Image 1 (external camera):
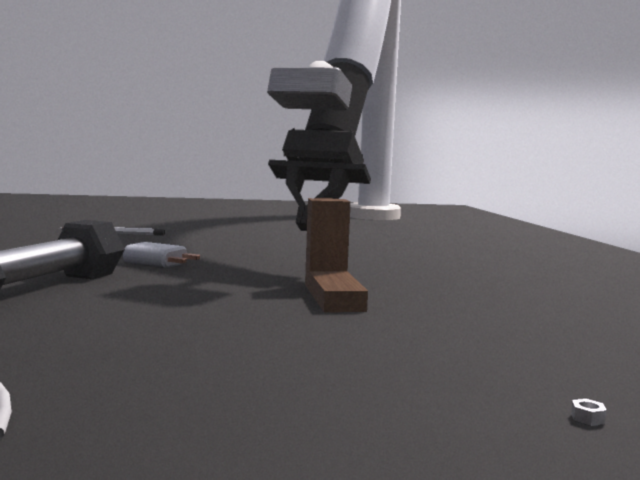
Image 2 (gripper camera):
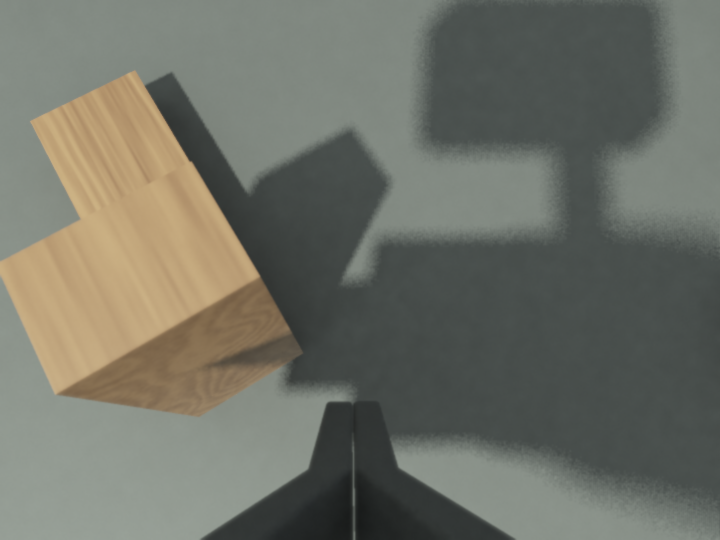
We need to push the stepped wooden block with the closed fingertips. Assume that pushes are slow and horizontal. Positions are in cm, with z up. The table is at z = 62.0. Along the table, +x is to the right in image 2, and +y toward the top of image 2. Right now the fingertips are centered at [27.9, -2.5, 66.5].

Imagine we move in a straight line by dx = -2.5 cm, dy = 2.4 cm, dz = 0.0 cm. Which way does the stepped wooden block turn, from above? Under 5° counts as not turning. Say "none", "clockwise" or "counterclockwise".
none

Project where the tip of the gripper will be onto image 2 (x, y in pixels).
[220, 304]

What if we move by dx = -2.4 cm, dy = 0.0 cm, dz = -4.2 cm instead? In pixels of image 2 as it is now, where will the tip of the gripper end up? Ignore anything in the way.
[258, 438]

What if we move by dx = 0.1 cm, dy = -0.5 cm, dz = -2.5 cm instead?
[357, 462]

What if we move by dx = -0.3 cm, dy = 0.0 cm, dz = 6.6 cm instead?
[309, 432]

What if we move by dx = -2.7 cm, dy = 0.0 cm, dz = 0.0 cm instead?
[200, 437]

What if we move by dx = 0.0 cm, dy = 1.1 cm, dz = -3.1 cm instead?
[353, 388]

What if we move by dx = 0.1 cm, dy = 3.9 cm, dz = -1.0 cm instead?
[359, 249]
